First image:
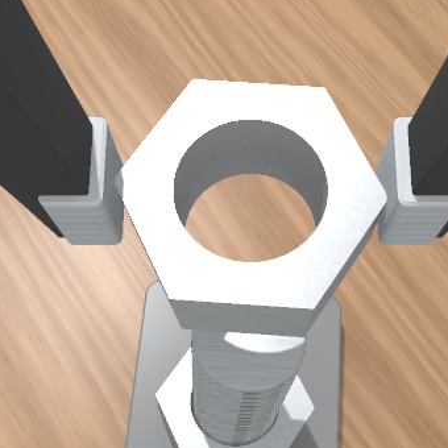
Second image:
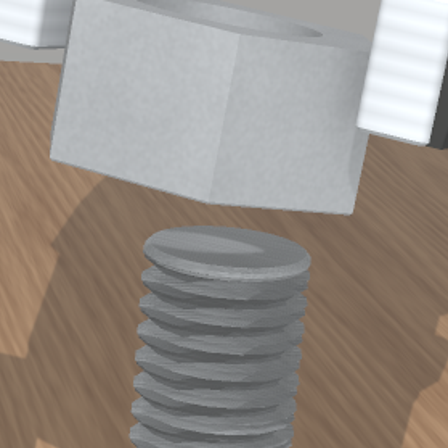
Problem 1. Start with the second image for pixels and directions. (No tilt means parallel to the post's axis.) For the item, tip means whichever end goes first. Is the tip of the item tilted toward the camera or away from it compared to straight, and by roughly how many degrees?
Toward the camera, 4°
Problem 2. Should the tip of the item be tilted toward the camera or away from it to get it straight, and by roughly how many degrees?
Away from the camera, 4°
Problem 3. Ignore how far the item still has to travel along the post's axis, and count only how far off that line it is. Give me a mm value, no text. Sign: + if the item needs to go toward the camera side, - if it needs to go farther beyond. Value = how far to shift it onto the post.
-14.7
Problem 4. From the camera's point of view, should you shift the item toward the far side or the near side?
The far side
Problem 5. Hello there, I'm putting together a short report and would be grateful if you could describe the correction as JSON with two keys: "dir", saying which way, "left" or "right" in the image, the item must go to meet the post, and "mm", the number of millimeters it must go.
{"dir": "right", "mm": 5.0}
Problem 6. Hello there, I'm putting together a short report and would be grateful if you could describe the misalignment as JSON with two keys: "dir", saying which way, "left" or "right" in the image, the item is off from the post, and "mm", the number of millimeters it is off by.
{"dir": "left", "mm": 5.0}
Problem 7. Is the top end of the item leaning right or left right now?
Right
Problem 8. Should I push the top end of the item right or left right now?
Left
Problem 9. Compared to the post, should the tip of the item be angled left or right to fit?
Right.
